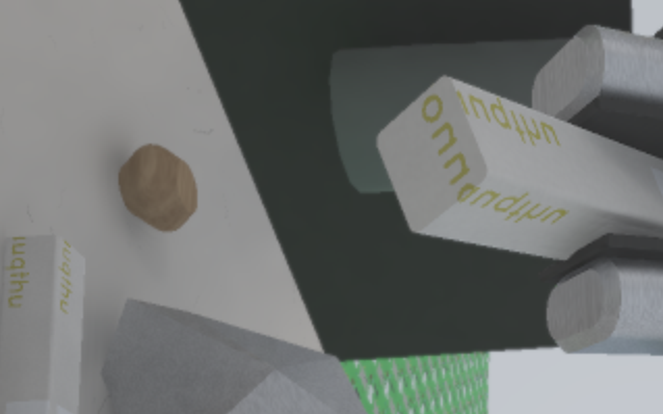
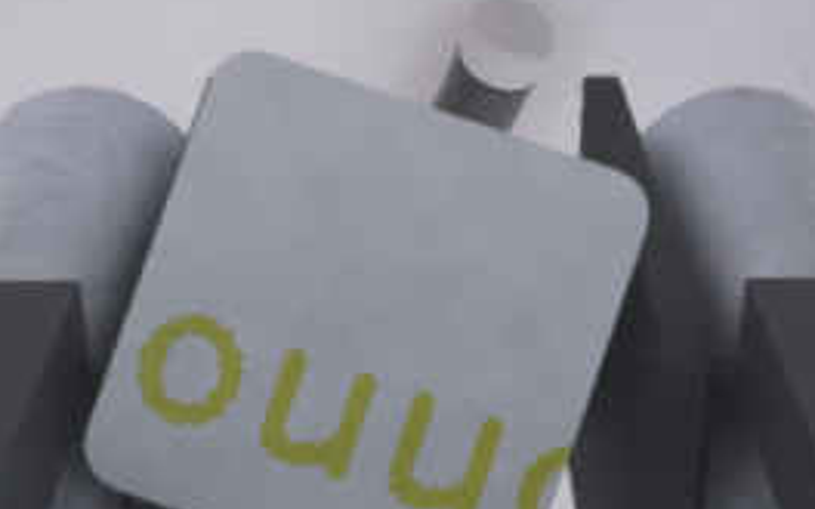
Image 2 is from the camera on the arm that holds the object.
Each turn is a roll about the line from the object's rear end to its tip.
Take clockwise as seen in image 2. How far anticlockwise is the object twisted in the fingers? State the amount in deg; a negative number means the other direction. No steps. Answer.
-19.2
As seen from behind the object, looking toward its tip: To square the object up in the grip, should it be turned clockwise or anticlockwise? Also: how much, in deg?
Anticlockwise, 19.2 degrees
